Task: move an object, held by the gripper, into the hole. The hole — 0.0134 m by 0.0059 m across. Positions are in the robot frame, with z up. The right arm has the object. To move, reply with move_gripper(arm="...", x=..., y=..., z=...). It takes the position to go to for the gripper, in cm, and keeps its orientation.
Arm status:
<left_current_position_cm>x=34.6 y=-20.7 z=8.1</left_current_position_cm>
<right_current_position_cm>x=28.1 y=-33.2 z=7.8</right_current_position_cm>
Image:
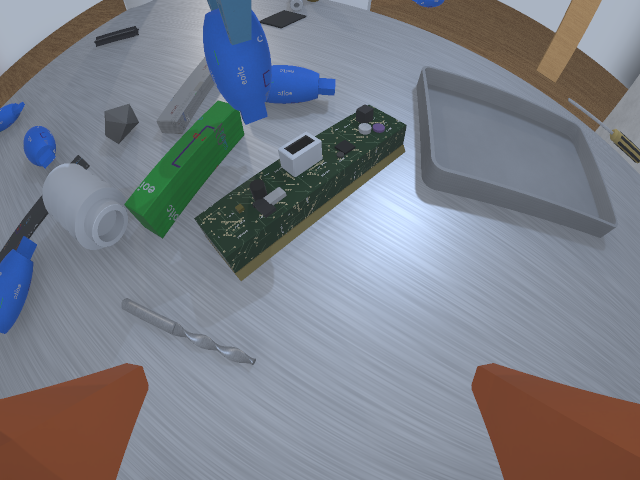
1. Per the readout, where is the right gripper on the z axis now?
7.8 cm
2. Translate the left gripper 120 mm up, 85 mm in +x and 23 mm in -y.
move_gripper(arm="left", x=43.1, y=-23.0, z=20.1)
